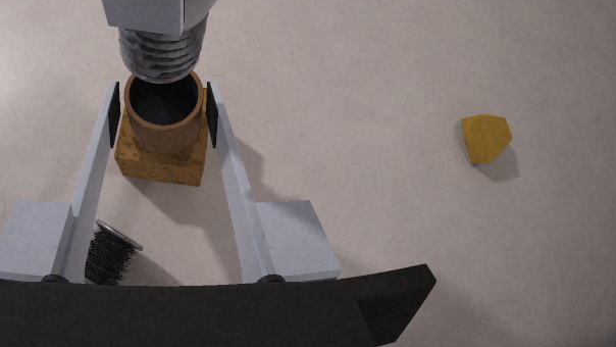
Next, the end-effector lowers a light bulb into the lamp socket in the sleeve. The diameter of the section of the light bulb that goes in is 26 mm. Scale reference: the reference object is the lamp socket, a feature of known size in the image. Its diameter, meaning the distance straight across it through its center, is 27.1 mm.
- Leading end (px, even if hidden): (160, 51)
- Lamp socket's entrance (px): (163, 93)
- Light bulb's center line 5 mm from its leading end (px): (160, 42)
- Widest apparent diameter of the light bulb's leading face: 73 px
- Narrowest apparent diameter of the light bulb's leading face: 59 px
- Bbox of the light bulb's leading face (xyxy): [123, 23, 196, 82]
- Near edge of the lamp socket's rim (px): (165, 125)
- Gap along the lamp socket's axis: 29.0 mm
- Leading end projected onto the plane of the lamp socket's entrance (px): (162, 92)
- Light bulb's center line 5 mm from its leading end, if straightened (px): (159, 42)
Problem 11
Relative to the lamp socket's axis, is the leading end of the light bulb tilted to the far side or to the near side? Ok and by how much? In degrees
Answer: Near side, 3 deg
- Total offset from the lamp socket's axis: 0.4 mm
